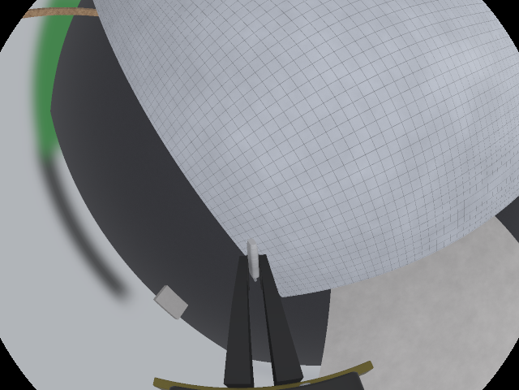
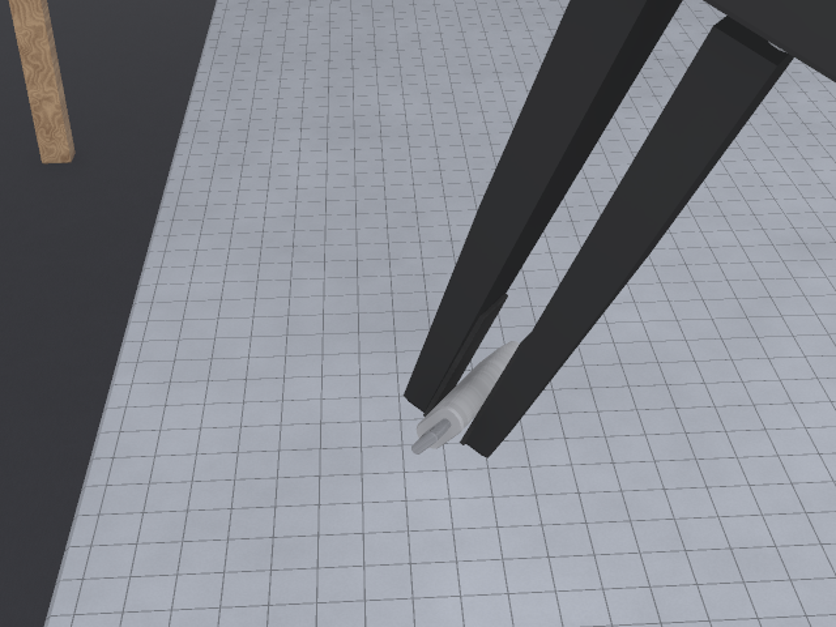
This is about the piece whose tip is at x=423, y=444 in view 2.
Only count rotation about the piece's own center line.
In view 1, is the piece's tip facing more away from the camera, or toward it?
away
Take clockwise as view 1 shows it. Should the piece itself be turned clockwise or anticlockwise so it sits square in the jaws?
clockwise
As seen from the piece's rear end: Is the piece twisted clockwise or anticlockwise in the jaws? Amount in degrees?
anticlockwise, 18°
